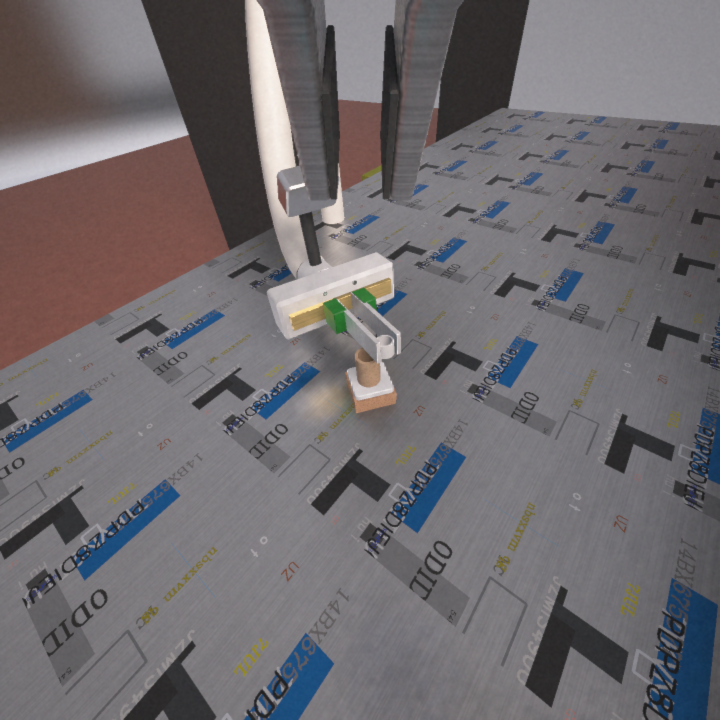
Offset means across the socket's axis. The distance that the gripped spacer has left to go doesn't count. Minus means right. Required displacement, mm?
16.5 mm
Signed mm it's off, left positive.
-16.5 mm
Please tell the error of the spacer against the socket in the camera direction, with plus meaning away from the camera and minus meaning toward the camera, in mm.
-4.8 mm
